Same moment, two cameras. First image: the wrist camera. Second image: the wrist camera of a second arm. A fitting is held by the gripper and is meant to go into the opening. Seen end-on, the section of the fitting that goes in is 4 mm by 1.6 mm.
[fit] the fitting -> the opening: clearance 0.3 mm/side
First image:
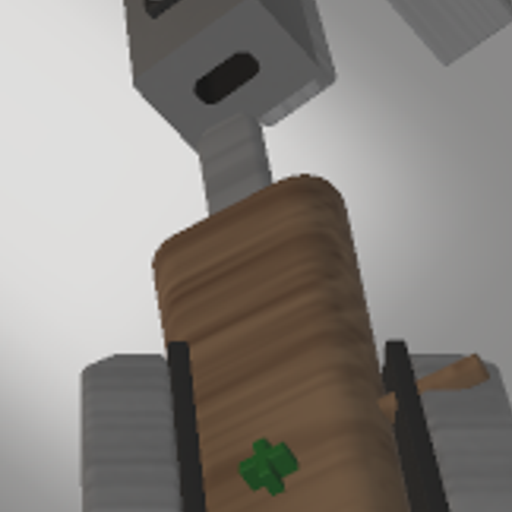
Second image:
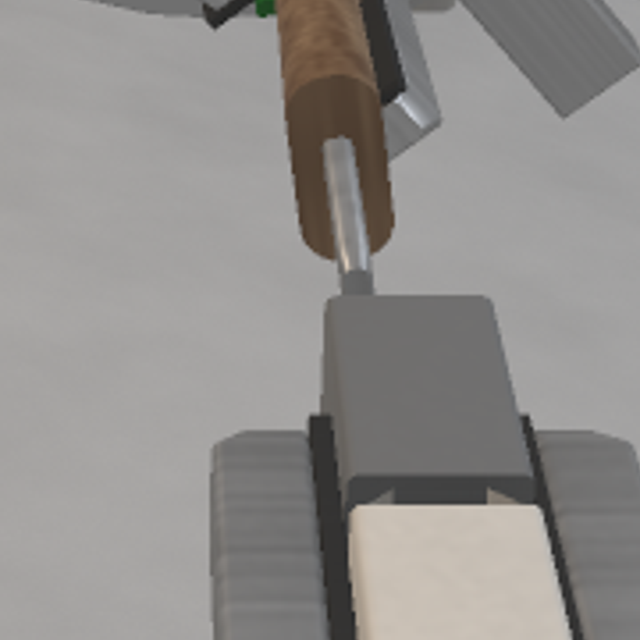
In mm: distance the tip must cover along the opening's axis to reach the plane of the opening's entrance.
7.9 mm

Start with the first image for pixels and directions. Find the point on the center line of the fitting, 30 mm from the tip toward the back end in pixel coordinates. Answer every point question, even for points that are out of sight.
(289, 458)

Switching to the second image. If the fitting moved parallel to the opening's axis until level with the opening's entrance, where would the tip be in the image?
(372, 390)

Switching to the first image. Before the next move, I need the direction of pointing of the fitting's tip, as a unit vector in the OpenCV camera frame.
[-0.02, -0.49, 0.87]

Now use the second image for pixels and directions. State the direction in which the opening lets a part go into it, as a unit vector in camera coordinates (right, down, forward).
[0.00, 0.47, -0.88]

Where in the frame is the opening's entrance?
(403, 386)

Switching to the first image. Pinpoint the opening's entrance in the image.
(226, 78)

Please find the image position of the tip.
(227, 127)

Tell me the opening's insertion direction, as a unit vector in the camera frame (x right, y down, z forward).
[-0.02, -0.49, 0.87]

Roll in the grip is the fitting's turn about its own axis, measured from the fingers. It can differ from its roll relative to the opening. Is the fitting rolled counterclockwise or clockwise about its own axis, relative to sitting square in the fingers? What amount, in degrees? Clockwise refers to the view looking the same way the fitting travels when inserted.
counterclockwise, 31.5°

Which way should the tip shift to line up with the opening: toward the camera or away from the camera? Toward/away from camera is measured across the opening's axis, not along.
away

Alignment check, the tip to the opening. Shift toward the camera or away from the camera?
away

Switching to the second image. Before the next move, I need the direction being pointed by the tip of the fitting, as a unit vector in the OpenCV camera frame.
[0.00, 0.47, -0.88]

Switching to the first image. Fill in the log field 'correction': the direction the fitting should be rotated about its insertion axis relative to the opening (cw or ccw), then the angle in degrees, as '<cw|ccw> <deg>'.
ccw 8.3

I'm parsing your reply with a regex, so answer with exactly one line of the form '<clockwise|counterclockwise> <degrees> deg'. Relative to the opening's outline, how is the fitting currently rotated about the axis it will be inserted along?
clockwise 8.3 deg

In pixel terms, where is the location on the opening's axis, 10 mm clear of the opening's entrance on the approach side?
(243, 162)

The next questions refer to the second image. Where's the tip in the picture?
(358, 293)

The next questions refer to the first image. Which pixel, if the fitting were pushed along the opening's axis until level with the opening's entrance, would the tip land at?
(215, 61)

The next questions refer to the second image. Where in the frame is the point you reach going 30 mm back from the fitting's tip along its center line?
(317, 15)

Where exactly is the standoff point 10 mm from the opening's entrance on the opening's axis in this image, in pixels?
(384, 267)

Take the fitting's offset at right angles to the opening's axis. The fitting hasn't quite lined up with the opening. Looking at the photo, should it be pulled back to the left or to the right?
It should be pulled back to the right.

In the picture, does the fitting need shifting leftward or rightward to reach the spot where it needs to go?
It needs shifting rightward.
